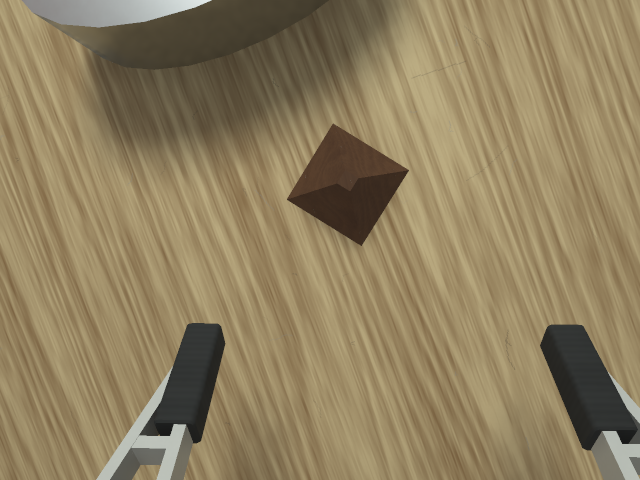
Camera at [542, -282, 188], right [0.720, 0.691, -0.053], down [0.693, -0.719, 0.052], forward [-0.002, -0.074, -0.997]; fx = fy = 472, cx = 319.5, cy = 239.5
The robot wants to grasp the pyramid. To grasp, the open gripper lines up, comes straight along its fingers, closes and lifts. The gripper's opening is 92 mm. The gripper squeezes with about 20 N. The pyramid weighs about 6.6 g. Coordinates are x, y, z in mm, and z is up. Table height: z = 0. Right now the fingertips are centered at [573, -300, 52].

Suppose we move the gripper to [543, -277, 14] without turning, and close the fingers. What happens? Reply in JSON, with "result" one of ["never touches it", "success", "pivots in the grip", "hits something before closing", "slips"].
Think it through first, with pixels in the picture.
Open fingertips: [231, 208] and [483, 205]
Their height above the table: 14 mm
Way in: clear.
The fingers overlap it by 3 mm from their tips.
They meet a corner or a slope.
That's too steep for friction to hold.
Answer: {"result": "slips"}

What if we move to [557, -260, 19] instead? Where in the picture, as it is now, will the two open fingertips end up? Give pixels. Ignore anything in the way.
[288, 200] and [551, 197]

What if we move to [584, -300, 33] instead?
[260, 341] and [541, 342]

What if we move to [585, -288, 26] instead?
[289, 313] and [561, 314]

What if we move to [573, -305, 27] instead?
[231, 327] and [500, 328]

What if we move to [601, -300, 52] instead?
[289, 397] and [611, 401]

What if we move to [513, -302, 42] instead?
[89, 199] and [380, 195]

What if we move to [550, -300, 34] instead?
[188, 272] and [468, 272]

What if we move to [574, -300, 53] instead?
[224, 335] and [545, 337]
